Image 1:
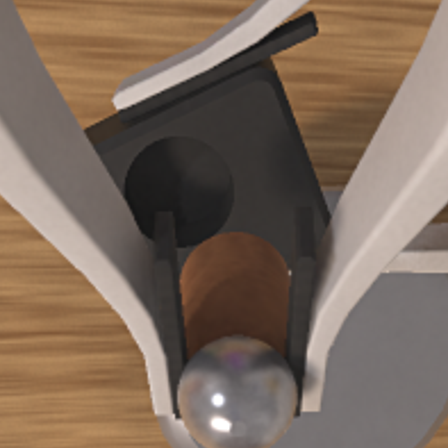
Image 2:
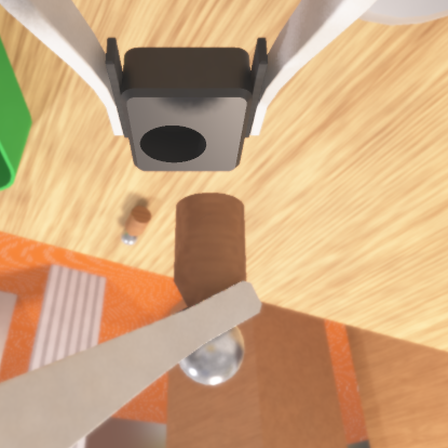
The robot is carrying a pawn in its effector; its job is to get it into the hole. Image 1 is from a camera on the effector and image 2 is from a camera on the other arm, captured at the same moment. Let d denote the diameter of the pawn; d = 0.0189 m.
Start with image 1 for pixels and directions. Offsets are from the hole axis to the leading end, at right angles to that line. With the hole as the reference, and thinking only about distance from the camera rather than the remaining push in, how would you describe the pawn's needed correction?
Closer to the camera
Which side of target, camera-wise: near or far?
Far.
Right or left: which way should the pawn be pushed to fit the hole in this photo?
It should be pushed to the left.
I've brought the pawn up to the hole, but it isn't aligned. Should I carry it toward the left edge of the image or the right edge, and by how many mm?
The left edge, 8 mm
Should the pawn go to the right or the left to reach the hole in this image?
The left
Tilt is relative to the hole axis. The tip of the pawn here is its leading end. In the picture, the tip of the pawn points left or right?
right
